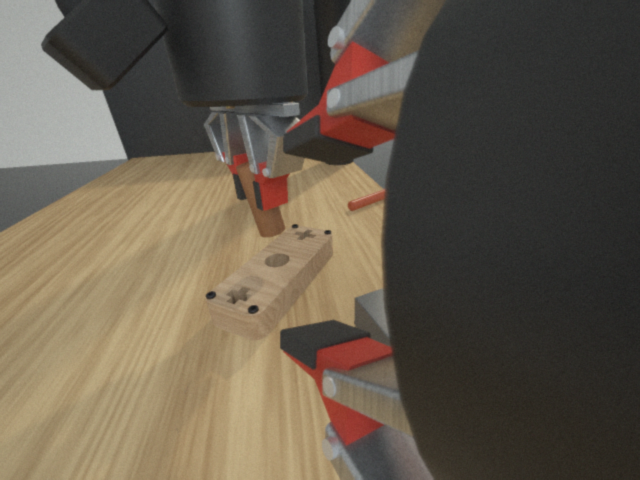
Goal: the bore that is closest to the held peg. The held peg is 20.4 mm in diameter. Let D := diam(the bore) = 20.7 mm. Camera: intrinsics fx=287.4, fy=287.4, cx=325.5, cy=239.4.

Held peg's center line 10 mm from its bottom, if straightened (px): [271, 219]
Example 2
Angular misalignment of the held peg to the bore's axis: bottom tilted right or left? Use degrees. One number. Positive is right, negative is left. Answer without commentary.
9.2
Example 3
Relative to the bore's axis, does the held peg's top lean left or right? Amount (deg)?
9.2° left
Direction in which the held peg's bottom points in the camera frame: [0.20, 0.86, 0.47]
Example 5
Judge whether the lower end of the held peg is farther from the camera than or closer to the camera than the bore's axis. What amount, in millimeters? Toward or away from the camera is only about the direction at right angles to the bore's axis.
0.0 mm
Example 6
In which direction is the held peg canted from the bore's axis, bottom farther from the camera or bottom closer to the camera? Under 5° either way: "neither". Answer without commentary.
neither
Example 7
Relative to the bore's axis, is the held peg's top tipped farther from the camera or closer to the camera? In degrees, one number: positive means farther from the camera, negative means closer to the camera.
2.3
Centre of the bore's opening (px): [277, 260]
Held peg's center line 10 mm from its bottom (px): [268, 219]
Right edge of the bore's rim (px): [289, 258]
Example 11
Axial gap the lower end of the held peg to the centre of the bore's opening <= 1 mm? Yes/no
No
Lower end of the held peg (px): [272, 231]
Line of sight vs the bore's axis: 58.0°
